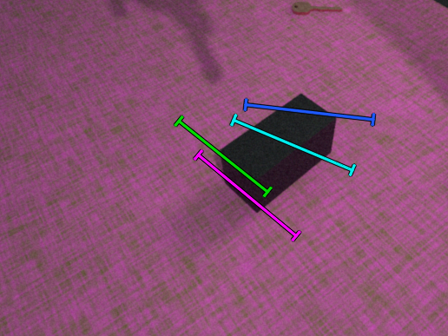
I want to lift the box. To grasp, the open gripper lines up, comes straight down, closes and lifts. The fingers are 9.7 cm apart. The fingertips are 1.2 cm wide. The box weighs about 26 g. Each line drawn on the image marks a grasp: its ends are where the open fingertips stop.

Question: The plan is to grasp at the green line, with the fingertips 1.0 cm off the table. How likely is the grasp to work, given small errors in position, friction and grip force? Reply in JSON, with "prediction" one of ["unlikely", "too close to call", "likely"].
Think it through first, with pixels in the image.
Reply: Open fingertips: (178, 121) and (267, 191)
Way in: a finger hits the box at (270, 166).
Answer: {"prediction": "unlikely"}
